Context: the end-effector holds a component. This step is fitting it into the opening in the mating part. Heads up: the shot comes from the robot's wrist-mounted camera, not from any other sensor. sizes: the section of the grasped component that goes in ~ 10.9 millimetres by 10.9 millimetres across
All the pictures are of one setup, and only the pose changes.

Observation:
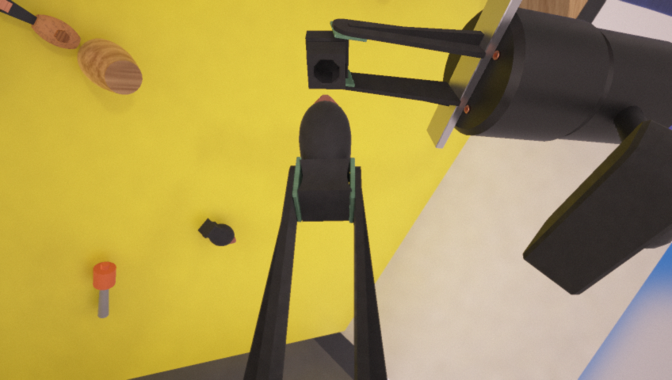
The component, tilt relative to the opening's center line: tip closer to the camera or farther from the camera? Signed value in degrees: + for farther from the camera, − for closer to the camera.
-6
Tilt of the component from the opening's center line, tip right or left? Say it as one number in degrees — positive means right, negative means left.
-3
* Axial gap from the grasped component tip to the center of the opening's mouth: 28.7 mm

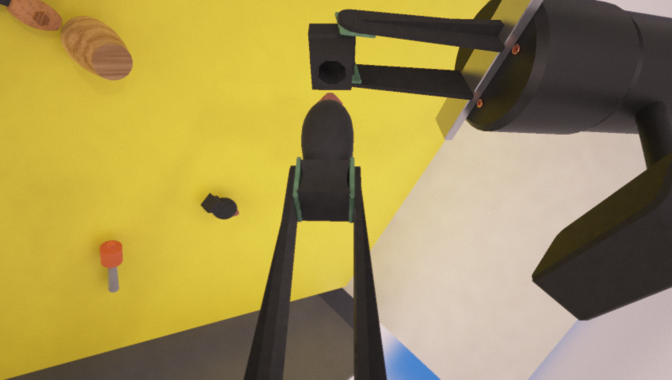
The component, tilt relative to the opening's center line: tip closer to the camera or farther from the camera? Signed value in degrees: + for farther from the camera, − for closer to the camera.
0
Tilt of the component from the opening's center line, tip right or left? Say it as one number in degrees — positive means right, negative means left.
0
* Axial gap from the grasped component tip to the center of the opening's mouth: 16.2 mm

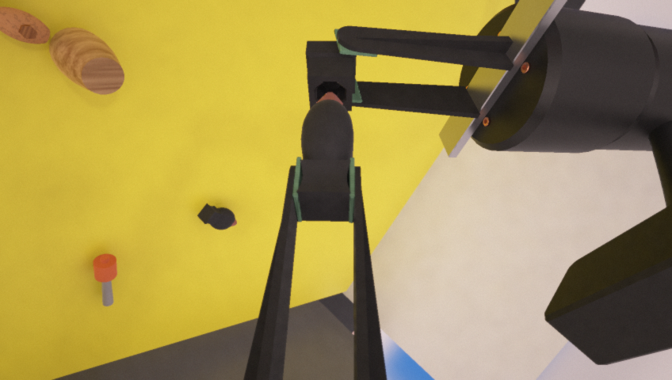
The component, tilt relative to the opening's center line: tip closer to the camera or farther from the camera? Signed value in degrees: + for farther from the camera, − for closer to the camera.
0
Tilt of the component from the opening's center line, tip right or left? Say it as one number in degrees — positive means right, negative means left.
0
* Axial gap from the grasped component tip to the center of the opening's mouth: 1.1 mm

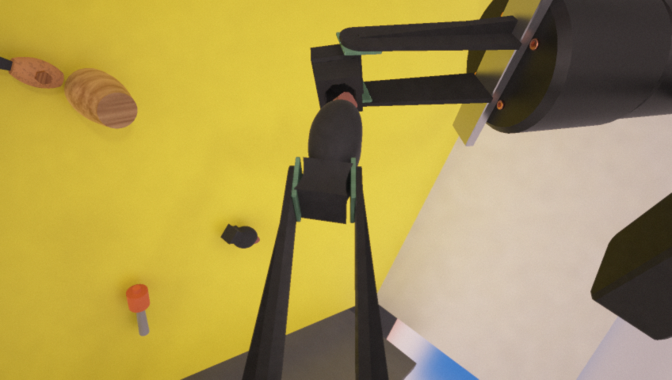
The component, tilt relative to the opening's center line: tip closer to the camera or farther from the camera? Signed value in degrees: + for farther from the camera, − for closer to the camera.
-1
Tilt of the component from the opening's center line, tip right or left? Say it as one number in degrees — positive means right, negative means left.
13
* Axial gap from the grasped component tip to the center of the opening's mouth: 0.7 mm
